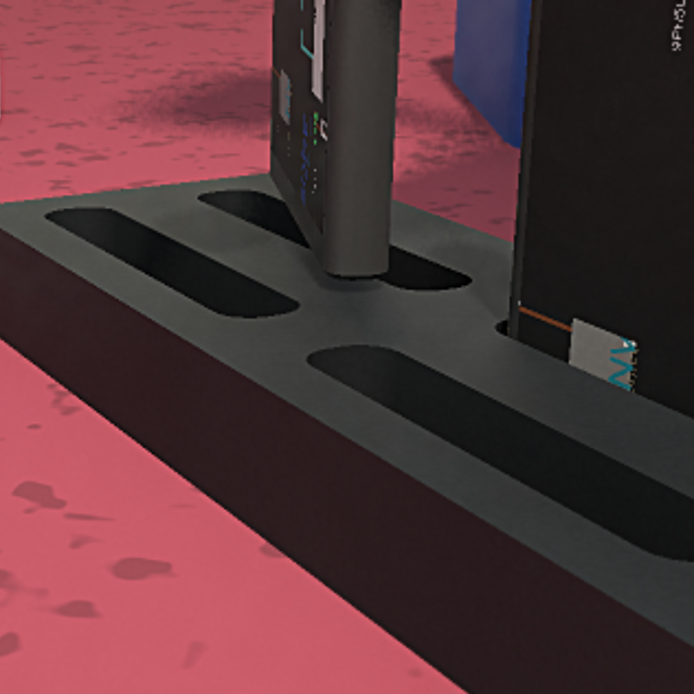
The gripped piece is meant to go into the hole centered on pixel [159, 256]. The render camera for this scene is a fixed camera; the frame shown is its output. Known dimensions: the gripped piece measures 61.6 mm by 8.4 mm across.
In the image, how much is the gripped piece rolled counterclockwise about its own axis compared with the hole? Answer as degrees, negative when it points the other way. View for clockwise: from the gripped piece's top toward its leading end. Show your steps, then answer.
Across its leading end, its midline runs from [299, 223] to [345, 222]
Matched to the hole, that would run from [302, 225] to [342, 220]
So it's rolled about 22° clockwise
Answer: -22

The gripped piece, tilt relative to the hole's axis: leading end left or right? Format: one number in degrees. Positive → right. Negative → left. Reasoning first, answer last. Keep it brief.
Leading end at [322, 222]
20 mm back along its center line: [327, 78]
If it were straight, that would be at [326, 78]
The difference has a component of 1.2 px right
At about 7.31 px/mm, that's 1.2 / 7.31 = 0.2 mm
Its top leans asin(0.2 / 20) = 1° that way, so its leading end points left
Answer: -1

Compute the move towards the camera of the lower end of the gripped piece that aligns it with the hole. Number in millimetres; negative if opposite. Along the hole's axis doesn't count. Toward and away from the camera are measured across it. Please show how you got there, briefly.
Leading end at [322, 222], hole at [159, 256]
Gap along the axis ≈ 2.1 mm
Pushed straight in, it lands at [322, 237]
Its miss has a component of 18.9 px farther from the camera
Scale that way ≈ 1.78 px/mm
Offset = 18.9 / 1.78 = 10.6 mm
Answer: 10.6

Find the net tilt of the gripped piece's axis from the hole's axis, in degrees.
1
